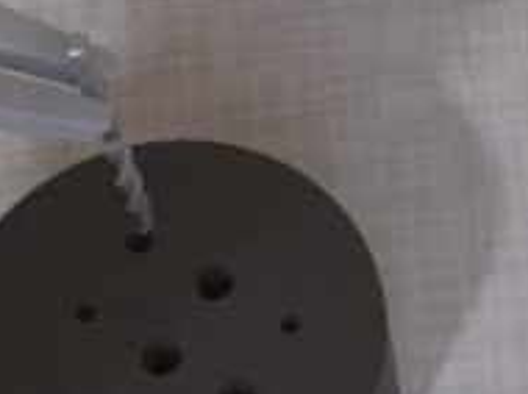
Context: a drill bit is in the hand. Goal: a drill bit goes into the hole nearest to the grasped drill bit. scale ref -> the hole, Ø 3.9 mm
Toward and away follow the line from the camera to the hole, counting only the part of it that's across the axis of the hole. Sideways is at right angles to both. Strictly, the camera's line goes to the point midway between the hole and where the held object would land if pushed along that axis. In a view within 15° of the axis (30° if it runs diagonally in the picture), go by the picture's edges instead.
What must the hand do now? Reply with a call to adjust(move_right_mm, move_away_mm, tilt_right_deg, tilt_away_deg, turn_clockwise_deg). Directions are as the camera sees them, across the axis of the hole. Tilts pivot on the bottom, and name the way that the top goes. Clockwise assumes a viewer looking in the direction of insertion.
adjust(-1.6, 0.0, 0, 0, 0)
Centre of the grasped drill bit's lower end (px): (146, 226)
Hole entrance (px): (139, 241)
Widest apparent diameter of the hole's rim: 29 px
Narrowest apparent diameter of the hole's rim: 25 px
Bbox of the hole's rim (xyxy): [124, 228, 153, 253]
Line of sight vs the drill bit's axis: 27 deg
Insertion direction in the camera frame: [-0.04, 0.50, 0.87]
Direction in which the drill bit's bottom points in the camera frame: [-0.04, 0.50, 0.87]
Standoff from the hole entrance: 3.3 mm
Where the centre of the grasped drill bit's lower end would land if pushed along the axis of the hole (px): (150, 236)
